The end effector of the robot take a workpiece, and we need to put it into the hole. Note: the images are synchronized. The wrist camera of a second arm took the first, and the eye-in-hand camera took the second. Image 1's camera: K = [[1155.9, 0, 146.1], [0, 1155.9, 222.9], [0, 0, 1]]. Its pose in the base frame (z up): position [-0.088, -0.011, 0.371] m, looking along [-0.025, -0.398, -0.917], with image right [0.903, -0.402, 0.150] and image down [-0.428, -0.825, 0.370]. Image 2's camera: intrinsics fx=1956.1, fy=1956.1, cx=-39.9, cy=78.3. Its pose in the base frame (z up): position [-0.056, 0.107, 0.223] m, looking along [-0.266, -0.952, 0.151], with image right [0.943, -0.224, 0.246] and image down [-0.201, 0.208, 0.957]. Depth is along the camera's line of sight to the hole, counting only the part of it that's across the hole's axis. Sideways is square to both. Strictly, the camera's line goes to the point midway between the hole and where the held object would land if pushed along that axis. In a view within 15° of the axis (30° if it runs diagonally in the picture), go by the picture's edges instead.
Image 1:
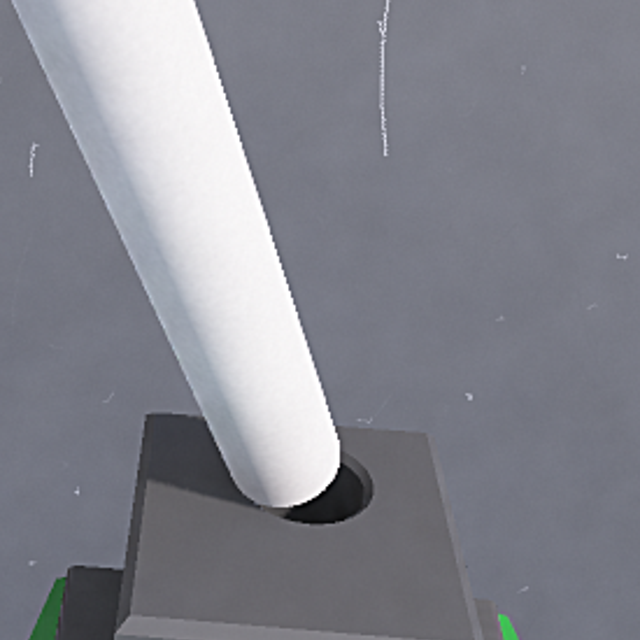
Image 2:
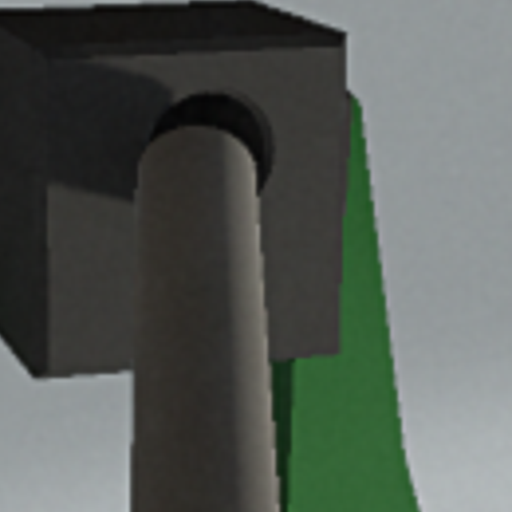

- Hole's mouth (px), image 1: (306, 480)
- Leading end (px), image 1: (284, 457)
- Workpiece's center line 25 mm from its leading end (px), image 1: (227, 313)
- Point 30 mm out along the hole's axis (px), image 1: (334, 234)
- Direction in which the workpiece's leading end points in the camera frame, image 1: [0.29, 0.67, 0.68]
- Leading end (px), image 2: (196, 175)
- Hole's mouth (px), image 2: (208, 153)
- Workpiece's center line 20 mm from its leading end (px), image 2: (198, 293)
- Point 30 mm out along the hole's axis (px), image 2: (322, 221)
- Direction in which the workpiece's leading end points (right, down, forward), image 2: [0.09, -0.51, 0.86]
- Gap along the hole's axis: 0.0039 m
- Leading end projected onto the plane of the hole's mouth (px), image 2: (183, 167)
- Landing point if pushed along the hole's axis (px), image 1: (281, 486)

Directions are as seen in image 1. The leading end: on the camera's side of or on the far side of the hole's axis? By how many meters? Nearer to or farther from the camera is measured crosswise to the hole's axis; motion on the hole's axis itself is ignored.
0.0016 m to the camera's side

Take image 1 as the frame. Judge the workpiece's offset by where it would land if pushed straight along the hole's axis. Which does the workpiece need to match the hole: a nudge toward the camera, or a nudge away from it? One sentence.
It needs a nudge away from the camera.

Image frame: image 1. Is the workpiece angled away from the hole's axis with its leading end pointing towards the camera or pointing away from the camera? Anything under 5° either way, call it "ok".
Away

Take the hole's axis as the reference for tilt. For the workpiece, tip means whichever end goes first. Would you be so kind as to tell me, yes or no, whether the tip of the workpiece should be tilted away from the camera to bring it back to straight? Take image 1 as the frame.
No

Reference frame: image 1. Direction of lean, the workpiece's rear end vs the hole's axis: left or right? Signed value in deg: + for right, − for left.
-15

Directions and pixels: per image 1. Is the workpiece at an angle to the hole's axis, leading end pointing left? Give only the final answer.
No

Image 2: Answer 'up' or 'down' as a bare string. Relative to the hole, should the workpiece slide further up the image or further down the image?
up

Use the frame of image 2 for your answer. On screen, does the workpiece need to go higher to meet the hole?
Yes
